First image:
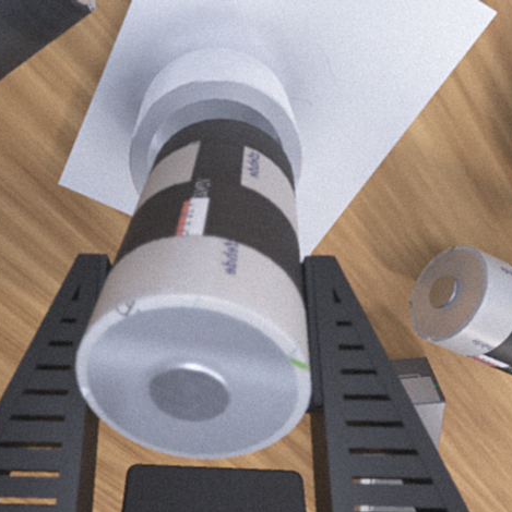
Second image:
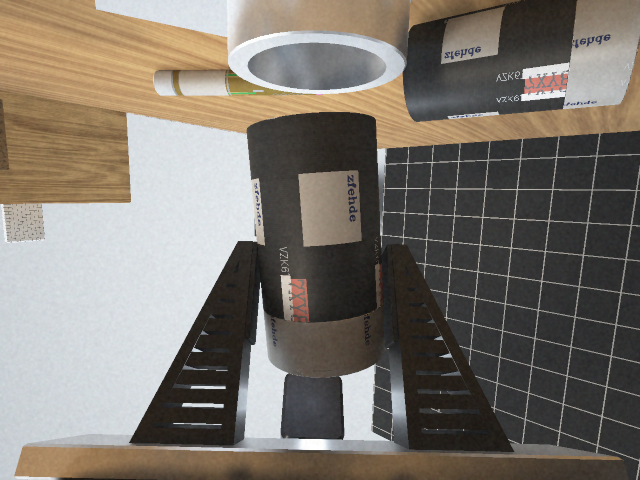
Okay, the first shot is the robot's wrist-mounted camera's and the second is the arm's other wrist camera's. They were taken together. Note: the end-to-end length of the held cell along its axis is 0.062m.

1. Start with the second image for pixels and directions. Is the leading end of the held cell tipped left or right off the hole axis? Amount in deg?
left, 5 degrees

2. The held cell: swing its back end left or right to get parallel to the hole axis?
left

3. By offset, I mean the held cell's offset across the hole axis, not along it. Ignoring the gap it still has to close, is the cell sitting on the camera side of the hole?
No

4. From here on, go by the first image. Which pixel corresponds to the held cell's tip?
(221, 186)

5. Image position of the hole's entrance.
(215, 165)

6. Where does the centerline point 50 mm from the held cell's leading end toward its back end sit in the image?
(198, 335)

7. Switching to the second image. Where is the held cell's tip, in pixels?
(310, 125)

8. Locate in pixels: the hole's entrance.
(316, 70)

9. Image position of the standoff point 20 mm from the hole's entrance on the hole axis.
(314, 152)

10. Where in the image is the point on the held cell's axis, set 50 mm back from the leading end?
(323, 311)

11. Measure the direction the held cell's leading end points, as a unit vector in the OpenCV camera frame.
[-0.07, -0.99, -0.15]

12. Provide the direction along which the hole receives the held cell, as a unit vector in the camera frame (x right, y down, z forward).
[0.02, -0.99, -0.15]

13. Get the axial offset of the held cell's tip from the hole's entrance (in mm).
13.1 mm

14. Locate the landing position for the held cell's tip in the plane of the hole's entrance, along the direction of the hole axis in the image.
(311, 71)

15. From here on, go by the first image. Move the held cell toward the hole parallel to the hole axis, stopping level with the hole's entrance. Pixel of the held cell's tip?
(220, 162)
